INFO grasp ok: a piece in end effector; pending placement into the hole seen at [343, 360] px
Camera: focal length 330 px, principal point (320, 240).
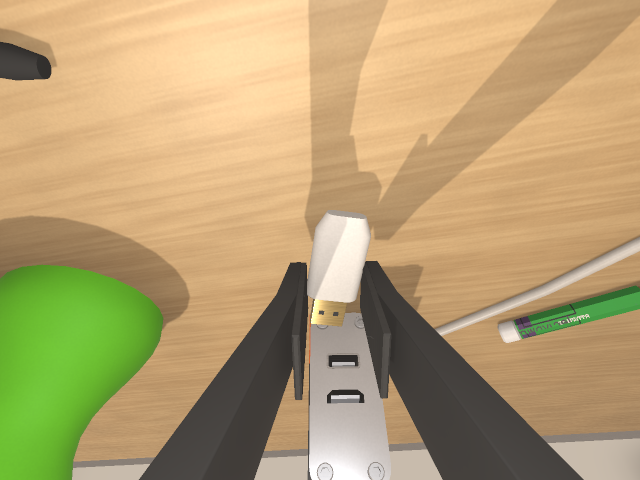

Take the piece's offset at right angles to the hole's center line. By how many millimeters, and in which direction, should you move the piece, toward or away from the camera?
4 mm toward the camera
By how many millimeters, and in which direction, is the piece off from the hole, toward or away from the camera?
4 mm away from the camera
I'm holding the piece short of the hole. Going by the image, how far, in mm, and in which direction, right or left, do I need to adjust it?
7 mm, right
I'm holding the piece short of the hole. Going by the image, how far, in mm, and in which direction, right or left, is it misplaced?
7 mm, left
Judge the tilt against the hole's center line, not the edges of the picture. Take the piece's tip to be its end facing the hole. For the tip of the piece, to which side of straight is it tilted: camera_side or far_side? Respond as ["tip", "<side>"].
["tip", "camera_side"]
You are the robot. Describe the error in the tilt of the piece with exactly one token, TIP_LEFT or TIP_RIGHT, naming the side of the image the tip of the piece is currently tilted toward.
TIP_LEFT
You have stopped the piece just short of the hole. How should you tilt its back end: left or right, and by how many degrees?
Left, 8°
